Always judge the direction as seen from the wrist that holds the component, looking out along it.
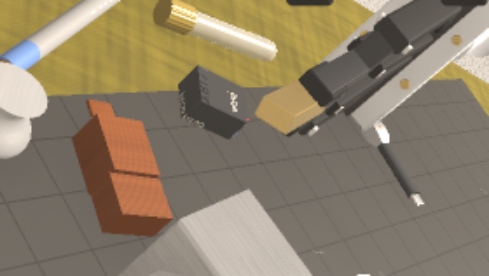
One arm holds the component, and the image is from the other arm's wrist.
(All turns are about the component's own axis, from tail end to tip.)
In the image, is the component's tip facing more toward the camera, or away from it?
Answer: Toward
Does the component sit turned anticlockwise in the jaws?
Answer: No
